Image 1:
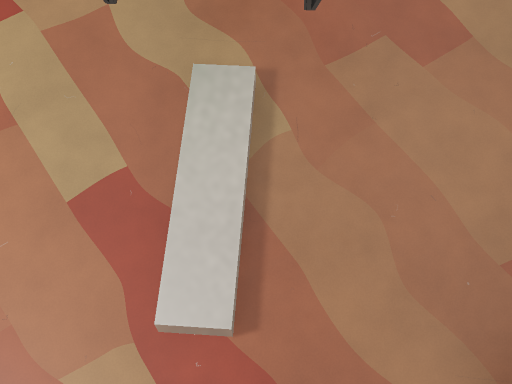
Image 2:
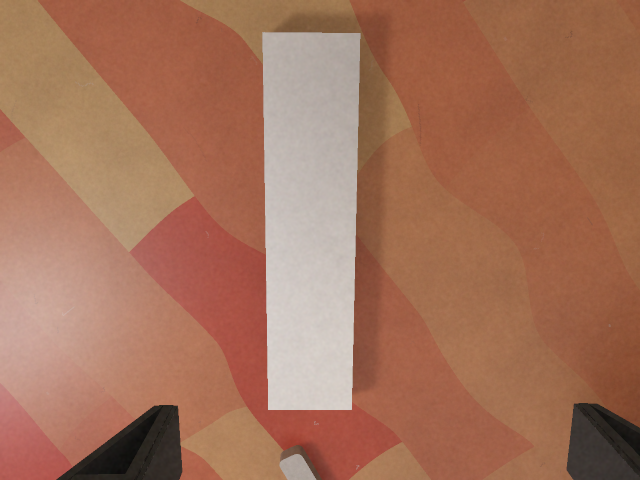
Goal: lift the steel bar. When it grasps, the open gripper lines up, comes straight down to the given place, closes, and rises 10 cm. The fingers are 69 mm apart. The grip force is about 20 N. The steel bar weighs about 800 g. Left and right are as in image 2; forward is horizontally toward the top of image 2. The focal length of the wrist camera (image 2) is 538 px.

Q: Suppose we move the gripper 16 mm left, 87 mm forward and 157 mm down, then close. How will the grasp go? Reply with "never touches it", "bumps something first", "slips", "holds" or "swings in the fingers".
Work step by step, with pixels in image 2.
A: Open fingertips: [221, 40] and [383, 40]
Their height above the table: 9 mm
Way in: clear.
The fingers overlap it by 5 mm from their tips.
Width at the pads: 40 mm
Once gripped, the pads press on it head-on.
Weight: about 800 g
Center of mass: [310, 232], 84 mm horizontally from the middle of where it's gripped
That's more twist than the pads can resist.
Answer: swings in the fingers
